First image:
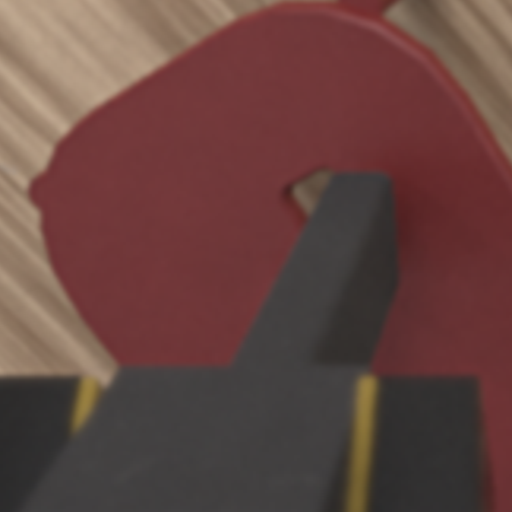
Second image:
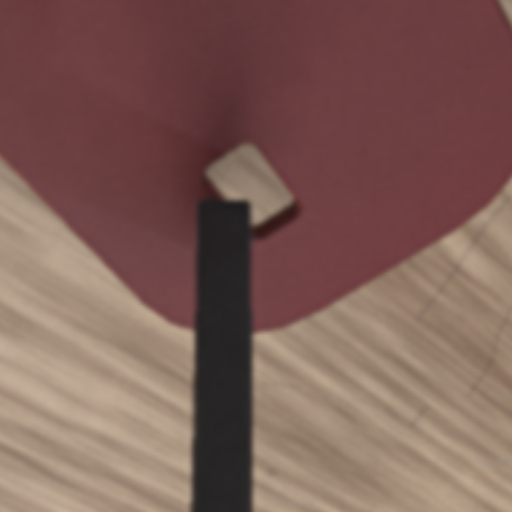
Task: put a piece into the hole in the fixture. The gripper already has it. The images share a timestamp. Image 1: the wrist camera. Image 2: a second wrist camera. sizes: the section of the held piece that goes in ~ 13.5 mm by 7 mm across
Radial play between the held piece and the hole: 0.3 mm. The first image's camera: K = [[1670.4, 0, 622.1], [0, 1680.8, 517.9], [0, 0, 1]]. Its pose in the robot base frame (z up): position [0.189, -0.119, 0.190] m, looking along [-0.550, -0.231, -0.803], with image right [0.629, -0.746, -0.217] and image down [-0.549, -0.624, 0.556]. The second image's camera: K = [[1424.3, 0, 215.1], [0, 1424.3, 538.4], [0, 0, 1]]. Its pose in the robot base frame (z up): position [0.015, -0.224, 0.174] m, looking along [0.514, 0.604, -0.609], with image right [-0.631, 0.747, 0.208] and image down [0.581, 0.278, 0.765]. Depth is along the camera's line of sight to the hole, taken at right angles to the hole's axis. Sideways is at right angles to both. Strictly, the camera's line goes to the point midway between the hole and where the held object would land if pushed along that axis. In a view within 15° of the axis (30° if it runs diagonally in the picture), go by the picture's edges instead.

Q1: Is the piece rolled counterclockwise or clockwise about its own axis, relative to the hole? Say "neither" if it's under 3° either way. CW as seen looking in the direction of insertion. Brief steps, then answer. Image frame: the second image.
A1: Across its leading end, its midline runs from [204, 231] to [244, 231]
Matched to the hole, that would run from [207, 238] to [241, 224]
So it's rolled about 31° clockwise
So: clockwise

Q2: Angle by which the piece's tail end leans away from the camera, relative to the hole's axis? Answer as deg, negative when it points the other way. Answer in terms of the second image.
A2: +3

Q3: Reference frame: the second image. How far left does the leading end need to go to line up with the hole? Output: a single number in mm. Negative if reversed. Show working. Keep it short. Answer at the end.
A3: Leading end at [224, 231], hole at [253, 193]
Gap along the axis ≈ 3.6 mm
Pushed straight in, it lands at [218, 214]
Its miss has a component of 39.5 px left
Scale that way ≈ 7.6 px/mm
Offset = 39.5 / 7.6 = 5.2 mm
So: -5.2

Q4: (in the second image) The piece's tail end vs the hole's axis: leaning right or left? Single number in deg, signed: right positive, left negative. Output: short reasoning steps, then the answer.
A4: Leading end at [224, 231]
30 mm back along its center line: [222, 416]
If it were straight, that would be at [278, 392]
The difference has a component of 60.6 px left
At about 8.4 px/mm, that's 60.6 / 8.4 = 7.2 mm
Its tail end leans asin(7.2 / 30) = 14° that way, so its leading end points right
So: -14

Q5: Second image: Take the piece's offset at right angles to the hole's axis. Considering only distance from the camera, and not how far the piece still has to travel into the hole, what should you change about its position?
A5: Move it closer to the camera

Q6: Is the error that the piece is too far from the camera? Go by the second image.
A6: Yes

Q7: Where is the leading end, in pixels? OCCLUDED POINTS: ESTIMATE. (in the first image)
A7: [366, 230]

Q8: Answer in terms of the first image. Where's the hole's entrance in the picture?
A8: [339, 233]

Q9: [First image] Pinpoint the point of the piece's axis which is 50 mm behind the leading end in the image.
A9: [285, 415]

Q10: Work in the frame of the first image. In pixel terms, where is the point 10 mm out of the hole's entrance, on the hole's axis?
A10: [307, 272]

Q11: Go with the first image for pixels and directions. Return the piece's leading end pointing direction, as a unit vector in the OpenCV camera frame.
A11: [0.00, -0.46, 0.89]

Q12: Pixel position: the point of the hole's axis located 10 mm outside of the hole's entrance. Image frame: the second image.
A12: [270, 242]

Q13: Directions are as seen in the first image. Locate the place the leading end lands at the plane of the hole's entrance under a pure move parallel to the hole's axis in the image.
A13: [376, 216]

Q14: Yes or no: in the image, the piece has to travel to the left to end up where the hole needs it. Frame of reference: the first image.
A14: Yes

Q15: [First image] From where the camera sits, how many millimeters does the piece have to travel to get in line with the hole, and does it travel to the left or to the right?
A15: 1.9 mm, to the left
